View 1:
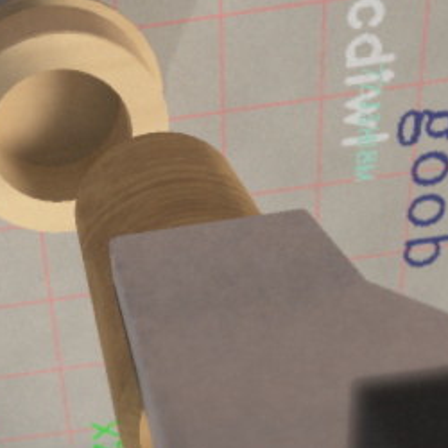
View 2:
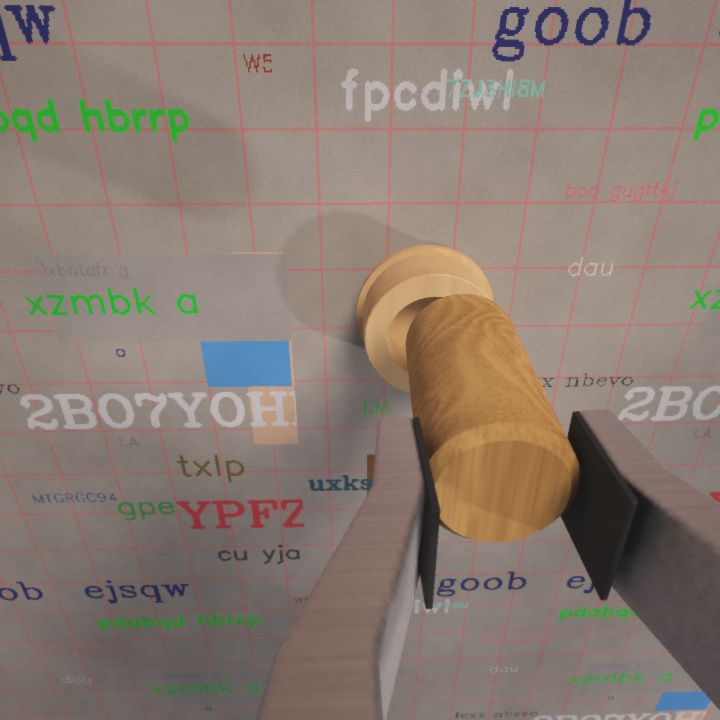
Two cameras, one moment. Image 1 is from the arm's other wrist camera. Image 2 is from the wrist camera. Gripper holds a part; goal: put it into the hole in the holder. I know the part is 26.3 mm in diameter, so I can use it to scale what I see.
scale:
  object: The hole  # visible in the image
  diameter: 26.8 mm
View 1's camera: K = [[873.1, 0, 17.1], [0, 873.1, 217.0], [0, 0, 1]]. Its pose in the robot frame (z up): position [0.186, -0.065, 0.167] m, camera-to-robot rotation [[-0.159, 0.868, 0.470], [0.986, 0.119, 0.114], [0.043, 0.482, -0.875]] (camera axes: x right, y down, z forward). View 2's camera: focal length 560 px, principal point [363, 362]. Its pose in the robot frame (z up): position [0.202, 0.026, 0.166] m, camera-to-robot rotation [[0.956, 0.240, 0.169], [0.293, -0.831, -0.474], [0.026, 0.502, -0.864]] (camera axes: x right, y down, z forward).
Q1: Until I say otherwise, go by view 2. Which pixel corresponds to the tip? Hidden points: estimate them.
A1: [458, 339]

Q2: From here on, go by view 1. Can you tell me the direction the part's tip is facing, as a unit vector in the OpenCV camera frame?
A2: [-0.03, -0.45, 0.89]

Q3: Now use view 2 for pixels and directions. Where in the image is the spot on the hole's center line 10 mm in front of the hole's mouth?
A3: [436, 354]

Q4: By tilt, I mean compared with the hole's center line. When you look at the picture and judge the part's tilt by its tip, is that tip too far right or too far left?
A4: The tip is too far right.

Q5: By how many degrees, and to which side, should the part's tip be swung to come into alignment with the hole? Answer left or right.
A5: 2 degrees, left

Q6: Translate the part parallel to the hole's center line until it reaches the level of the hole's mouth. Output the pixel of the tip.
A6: [443, 298]

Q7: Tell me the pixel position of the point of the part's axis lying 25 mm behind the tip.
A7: [474, 396]

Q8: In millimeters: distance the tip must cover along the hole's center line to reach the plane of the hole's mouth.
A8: 25.3 mm

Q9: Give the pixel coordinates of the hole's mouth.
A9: [432, 338]

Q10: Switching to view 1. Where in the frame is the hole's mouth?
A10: [60, 138]

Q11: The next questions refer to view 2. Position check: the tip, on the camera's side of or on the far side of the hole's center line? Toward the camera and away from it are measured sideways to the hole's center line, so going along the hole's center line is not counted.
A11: camera's side

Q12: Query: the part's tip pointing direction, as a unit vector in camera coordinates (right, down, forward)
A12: [0.02, -0.50, 0.86]

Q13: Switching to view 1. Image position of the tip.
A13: [155, 204]

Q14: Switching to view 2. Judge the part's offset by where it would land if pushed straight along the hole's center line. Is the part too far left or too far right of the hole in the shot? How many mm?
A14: Right, 6.6 mm

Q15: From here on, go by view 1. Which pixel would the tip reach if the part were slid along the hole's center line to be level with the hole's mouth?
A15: [130, 140]

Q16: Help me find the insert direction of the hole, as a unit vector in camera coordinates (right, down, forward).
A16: [-0.04, -0.48, 0.88]

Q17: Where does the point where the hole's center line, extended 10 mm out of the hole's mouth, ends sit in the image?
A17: [65, 161]
